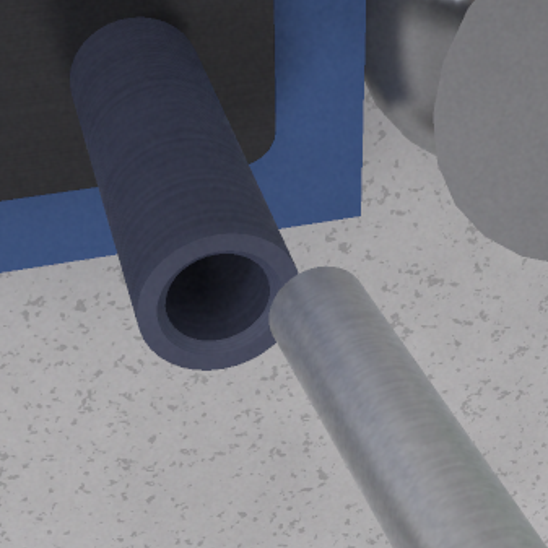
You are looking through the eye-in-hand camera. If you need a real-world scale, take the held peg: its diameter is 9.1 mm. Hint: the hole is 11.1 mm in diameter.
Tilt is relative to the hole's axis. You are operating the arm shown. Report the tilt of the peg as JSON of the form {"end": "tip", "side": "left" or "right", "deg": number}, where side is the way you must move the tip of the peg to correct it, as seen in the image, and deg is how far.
{"end": "tip", "side": "right", "deg": 4}
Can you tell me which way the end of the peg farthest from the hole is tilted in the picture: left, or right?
Right
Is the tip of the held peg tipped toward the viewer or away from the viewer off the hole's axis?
away
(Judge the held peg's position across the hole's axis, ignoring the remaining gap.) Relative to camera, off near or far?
Near
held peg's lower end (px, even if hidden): [315, 306]
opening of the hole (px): [220, 304]
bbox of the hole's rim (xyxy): [167, 259, 272, 346]
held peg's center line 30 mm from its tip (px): [449, 519]
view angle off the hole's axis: 39°
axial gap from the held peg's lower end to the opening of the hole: 18.2 mm
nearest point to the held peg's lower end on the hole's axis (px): [263, 418]
